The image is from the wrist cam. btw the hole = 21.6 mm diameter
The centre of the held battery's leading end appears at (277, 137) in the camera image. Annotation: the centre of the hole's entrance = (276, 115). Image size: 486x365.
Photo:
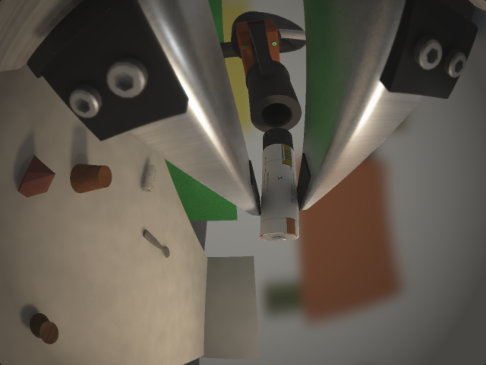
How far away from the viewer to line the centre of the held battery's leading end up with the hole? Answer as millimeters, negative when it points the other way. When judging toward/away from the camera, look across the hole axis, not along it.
-9.6
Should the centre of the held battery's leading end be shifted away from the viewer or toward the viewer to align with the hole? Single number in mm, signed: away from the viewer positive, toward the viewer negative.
-9.6
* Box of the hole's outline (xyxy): [261, 104, 291, 126]
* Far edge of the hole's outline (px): (278, 126)
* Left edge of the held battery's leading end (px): (263, 139)
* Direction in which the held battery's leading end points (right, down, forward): [0.07, -0.87, 0.48]
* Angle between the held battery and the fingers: 89°
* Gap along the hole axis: 12.4 mm
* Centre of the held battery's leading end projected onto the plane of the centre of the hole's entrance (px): (275, 125)
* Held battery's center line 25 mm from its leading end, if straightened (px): (282, 166)
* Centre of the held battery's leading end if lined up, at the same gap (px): (279, 127)
